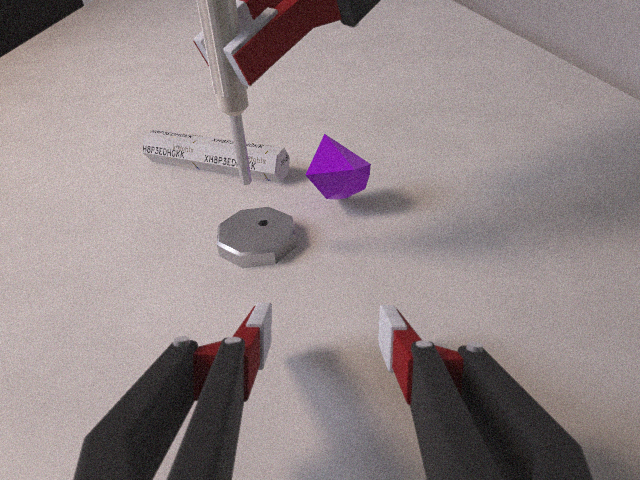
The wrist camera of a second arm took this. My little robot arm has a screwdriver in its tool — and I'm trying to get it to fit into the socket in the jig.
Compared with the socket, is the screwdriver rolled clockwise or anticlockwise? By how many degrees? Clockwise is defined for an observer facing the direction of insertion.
Unclear from this view: somewhere between 7° anticlockwise and 47° anticlockwise. A closer look or another angle would help.

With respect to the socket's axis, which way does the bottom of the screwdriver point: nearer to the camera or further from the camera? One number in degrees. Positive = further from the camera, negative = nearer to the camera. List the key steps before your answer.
Bottom at (246, 182)
50 mm back along its center line: (229, 82)
If it were straight, that would be at (228, 81)
The difference has a component of 1.2 px nearer to the camera
At about 0.76 px/mm, that's 1.2 / 0.76 = 1.6 mm
Its back end leans asin(1.6 / 50) = 2° that way, so its bottom points further from the camera
=> 2

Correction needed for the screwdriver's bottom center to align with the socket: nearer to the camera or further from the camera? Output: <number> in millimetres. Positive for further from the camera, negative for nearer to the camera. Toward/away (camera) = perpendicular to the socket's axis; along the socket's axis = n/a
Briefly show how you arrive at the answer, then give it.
Bottom at (246, 182), socket at (263, 223)
Gap along the axis ≈ 32.4 mm
Pushed straight in, it lands at (255, 234)
Its miss has a component of 10.0 px nearer to the camera
Scale that way ≈ 1.07 px/mm
Offset = 10.0 / 1.07 = 9.3 mm
=> 9.3

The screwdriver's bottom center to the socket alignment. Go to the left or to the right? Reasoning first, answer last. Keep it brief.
Bottom at (246, 182), socket at (263, 223)
Gap along the axis ≈ 32.4 mm
Pushed straight in, it lands at (255, 234)
Its miss has a component of 10.0 px to the left
Scale that way ≈ 1.83 px/mm
Offset = 10.0 / 1.83 = 5.5 mm
=> Right

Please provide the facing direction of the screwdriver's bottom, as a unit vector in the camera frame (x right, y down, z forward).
[0.03, 0.77, 0.64]
